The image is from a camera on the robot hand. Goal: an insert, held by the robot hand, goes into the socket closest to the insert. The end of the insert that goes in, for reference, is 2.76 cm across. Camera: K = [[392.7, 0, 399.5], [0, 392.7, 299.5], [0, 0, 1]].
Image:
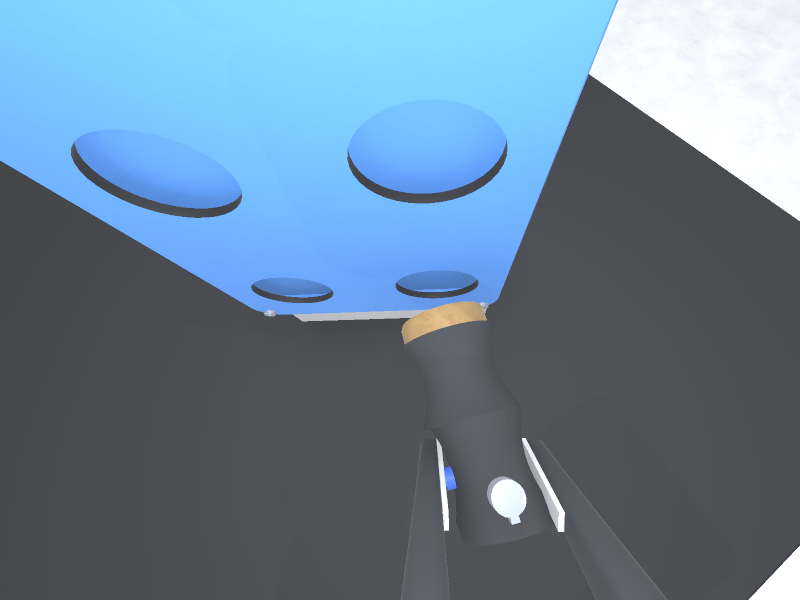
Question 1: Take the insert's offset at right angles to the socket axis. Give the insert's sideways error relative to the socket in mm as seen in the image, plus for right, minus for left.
+1.1 mm

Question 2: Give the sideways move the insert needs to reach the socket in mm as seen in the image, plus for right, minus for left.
-1.1 mm

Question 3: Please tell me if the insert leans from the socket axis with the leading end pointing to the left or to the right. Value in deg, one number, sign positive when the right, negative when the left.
-14

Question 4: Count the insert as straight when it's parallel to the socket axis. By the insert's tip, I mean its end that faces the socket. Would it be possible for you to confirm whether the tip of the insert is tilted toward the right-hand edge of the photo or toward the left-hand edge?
It is tilted toward the left-hand edge.

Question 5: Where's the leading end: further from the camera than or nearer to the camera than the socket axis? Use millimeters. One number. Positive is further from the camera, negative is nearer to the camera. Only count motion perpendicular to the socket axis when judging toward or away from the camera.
0.6

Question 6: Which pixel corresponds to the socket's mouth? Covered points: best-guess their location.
(436, 285)

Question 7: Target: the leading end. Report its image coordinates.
(441, 317)

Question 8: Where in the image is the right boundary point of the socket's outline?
(478, 284)

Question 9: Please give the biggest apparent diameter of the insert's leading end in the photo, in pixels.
80 px

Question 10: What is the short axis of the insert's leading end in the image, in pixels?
20 px

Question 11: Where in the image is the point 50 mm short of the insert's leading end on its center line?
(490, 478)

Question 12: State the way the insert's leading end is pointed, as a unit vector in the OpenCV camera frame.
[-0.25, -0.91, 0.32]

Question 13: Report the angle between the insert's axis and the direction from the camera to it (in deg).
75 deg

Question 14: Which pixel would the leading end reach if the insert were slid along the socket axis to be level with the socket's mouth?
(439, 286)

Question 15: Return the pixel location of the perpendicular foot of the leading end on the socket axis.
(437, 317)
